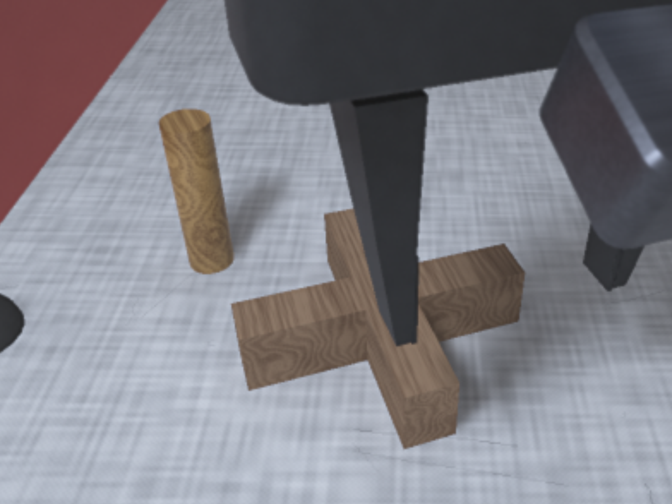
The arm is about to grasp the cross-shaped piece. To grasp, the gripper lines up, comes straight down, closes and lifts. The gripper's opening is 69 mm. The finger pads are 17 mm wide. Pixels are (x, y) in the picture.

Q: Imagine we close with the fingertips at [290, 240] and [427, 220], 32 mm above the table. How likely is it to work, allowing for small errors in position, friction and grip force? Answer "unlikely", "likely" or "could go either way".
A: could go either way
